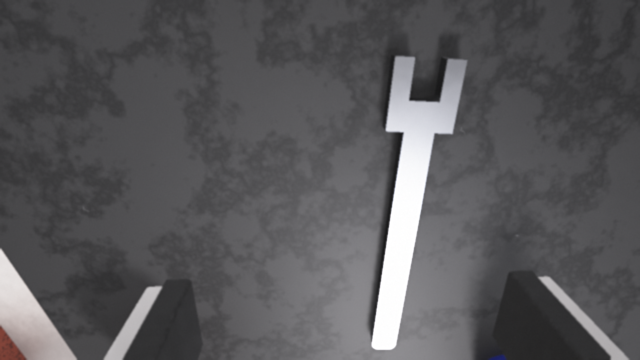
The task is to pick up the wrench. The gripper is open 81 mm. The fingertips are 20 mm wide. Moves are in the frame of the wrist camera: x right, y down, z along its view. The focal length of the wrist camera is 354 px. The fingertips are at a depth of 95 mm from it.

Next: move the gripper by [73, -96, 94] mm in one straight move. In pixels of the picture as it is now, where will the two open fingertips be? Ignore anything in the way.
[397, 65] and [547, 64]

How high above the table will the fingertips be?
32 mm

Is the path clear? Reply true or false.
true

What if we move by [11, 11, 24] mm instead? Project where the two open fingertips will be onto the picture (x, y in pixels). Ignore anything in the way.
[256, 320] and [496, 313]

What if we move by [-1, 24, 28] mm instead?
[222, 353] and [455, 346]

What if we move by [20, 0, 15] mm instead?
[281, 294] and [540, 287]
